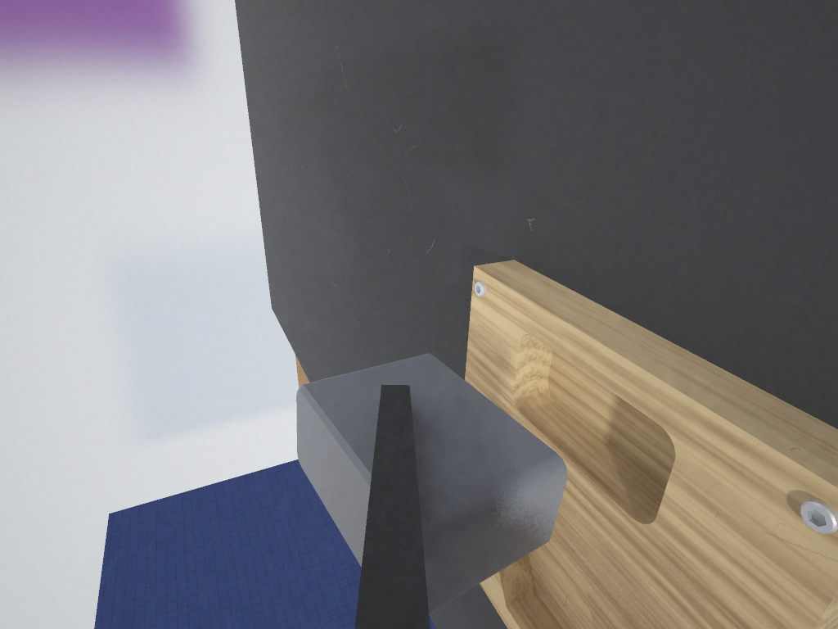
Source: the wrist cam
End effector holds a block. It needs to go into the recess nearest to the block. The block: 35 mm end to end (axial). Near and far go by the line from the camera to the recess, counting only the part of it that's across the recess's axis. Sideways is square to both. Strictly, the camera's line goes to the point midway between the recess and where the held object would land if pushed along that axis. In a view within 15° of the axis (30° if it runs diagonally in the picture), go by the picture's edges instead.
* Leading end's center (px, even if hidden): (481, 436)
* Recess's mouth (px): (577, 418)
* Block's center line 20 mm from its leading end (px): (406, 465)
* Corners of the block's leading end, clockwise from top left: (429, 352), (569, 463), (547, 542), (421, 418)
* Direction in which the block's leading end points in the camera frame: [0.83, -0.16, 0.53]
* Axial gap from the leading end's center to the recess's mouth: 25.9 mm
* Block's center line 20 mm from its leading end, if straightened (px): (400, 462)
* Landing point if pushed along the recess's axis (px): (570, 408)
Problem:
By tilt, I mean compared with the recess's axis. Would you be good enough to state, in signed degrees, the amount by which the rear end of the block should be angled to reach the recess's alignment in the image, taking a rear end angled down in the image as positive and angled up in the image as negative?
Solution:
-3°
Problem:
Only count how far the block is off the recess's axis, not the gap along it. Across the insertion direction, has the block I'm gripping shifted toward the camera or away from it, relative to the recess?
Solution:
It has shifted away from the camera.
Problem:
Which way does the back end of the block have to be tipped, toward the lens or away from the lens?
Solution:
Away from the lens
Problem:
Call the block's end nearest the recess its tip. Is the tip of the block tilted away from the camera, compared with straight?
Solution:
Yes
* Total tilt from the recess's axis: 9°
